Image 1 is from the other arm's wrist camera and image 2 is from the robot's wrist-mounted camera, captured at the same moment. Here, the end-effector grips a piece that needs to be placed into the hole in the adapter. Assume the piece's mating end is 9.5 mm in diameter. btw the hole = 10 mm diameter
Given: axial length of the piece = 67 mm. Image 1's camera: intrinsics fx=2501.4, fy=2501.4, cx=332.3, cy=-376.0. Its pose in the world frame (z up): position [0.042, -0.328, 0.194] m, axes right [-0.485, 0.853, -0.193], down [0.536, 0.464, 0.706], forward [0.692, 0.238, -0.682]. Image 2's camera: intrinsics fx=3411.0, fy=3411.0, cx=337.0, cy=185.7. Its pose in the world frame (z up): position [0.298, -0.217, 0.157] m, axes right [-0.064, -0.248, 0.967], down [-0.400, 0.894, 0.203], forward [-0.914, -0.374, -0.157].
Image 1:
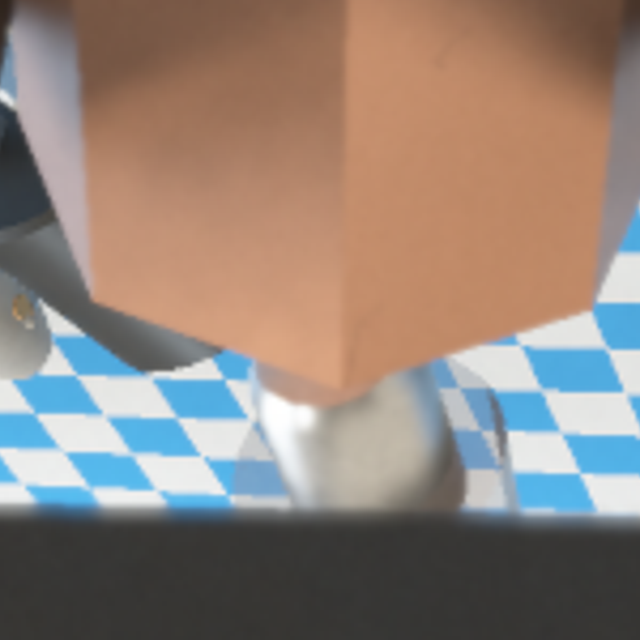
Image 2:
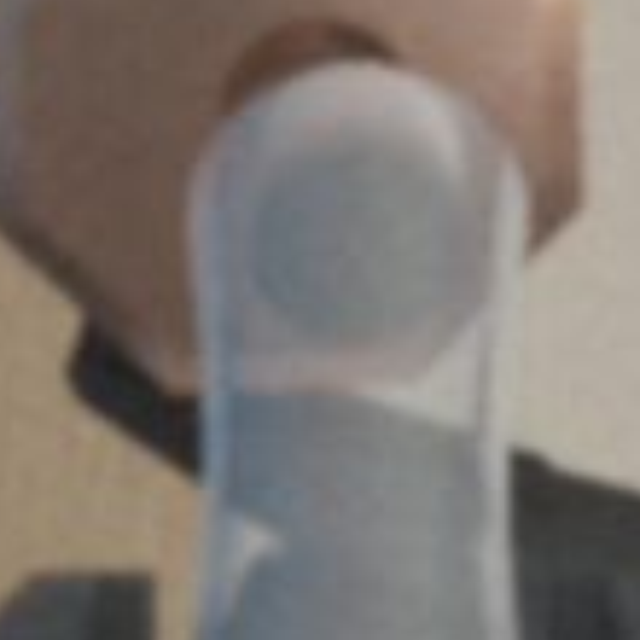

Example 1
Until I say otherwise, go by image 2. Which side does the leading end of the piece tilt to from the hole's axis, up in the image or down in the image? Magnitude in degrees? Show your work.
Leading end at [358, 144]
30 mm back along its center line: [355, 460]
If it were straight, that would be at [379, 263]
The difference has a component of 203.3 px down in the image
At about 25.18 px/mm, that's 203.3 / 25.18 = 8.1 mm
Its tail end leans asin(8.1 / 30) = 16° that way, so its leading end points up in the image
Answer: Up, 16°
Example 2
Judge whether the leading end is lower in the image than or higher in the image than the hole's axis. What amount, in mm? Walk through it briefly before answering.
Leading end at [358, 144], hole at [319, 116]
Gap along the axis ≈ 10.4 mm
Pushed straight in, it lands at [352, 113]
Its miss has a component of 3.0 px up in the image
Scale that way ≈ 19.73 px/mm
Offset = 3.0 / 19.73 = 0.2 mm
Answer: Higher, 0.2 mm
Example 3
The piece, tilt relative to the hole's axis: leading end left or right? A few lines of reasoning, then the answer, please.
Leading end at [358, 144]
30 mm back along its center line: [355, 460]
If it were straight, that would be at [379, 263]
The difference has a component of 22.6 px left
At about 25.74 px/mm, that's 22.6 / 25.74 = 0.9 mm
Its tail end leans asin(0.9 / 30) = 2° that way, so its leading end points right
Answer: Right
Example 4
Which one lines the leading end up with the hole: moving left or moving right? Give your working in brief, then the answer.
Leading end at [358, 144], hole at [319, 116]
Gap along the axis ≈ 10.4 mm
Pushed straight in, it lands at [352, 113]
Its miss has a component of 33.3 px right
Scale that way ≈ 19.93 px/mm
Offset = 33.3 / 19.93 = 1.7 mm
Answer: Left
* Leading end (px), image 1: [329, 346]
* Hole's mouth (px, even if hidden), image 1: [346, 184]
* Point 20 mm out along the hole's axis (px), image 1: [341, 442]
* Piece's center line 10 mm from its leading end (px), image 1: [375, 477]
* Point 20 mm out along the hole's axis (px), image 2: [326, 181]
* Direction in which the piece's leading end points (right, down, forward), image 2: [0.01, -0.42, 0.91]
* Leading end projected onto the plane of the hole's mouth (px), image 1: [331, 206]
